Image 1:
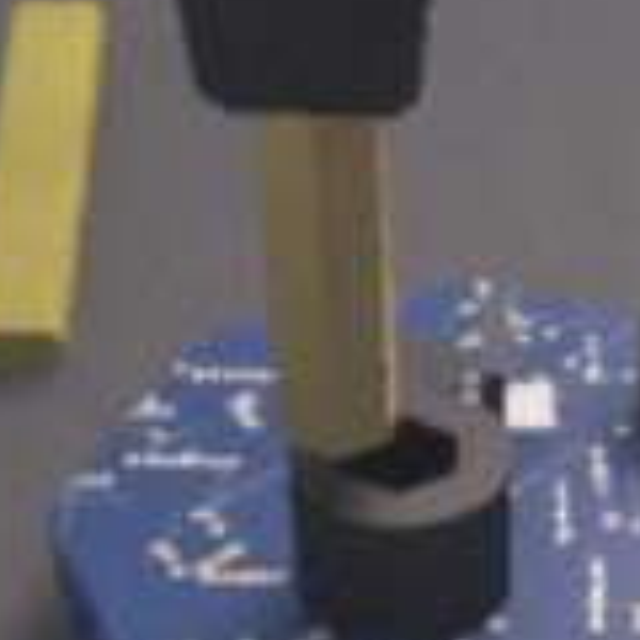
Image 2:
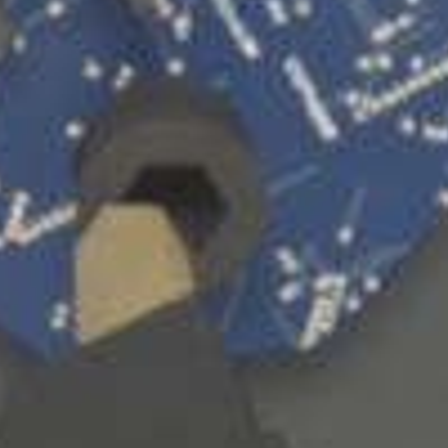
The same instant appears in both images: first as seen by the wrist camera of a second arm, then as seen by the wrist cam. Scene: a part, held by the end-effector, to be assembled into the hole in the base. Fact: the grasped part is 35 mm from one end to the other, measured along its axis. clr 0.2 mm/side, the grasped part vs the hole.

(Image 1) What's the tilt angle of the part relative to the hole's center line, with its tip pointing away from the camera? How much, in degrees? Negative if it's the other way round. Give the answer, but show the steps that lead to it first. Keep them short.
Tip at (338, 425)
20 mm back along its center line: (323, 187)
If it were straight, that would be at (324, 188)
The difference has a component of 0.5 px farther from the camera
At about 7.98 px/mm, that's 0.5 / 7.98 = 0.1 mm
Its tail end leans asin(0.1 / 20) = 0° that way
So: 0

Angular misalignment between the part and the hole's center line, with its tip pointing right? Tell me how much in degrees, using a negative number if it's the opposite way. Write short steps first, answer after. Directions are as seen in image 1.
Tip at (338, 425)
20 mm back along its center line: (323, 187)
If it were straight, that would be at (324, 188)
The difference has a component of 1.1 px left
At about 14.96 px/mm, that's 1.1 / 14.96 = 0.1 mm
Its tail end leans asin(0.1 / 20) = 0° that way
So: 0

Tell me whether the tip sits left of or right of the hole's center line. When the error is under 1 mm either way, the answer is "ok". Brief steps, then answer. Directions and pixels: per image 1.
Tip at (338, 425), hole at (399, 453)
Gap along the axis ≈ 2.8 mm
Pushed straight in, it lands at (339, 455)
Its miss has a component of 60.0 px left
Scale that way ≈ 13.64 px/mm
Offset = 60.0 / 13.64 = 4.4 mm
So: Left
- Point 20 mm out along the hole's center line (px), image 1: (391, 222)
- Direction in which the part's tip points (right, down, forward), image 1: [-0.05, 0.73, 0.68]
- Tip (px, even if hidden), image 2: (130, 248)
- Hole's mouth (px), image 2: (171, 209)
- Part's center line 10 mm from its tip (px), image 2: (135, 297)
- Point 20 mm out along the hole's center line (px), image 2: (191, 307)
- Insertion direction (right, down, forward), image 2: [-0.07, -0.18, 0.98]
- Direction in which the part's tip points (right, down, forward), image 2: [-0.06, -0.18, 0.98]
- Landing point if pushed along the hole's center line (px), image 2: (128, 236)
